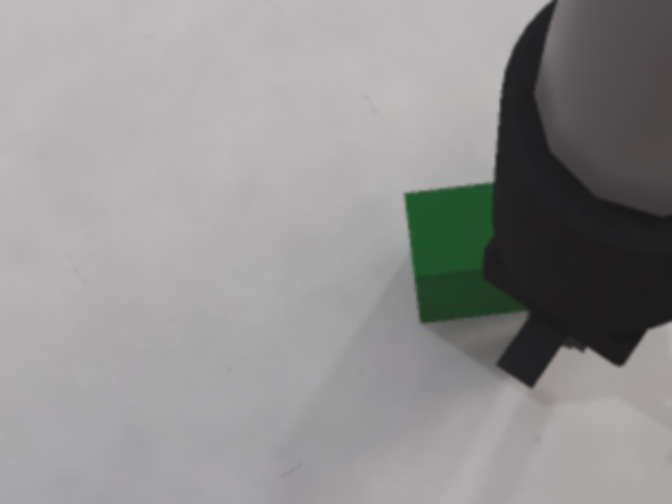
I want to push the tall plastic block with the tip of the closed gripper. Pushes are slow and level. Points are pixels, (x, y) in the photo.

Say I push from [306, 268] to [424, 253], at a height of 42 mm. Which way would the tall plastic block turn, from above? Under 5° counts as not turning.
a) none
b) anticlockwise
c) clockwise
a
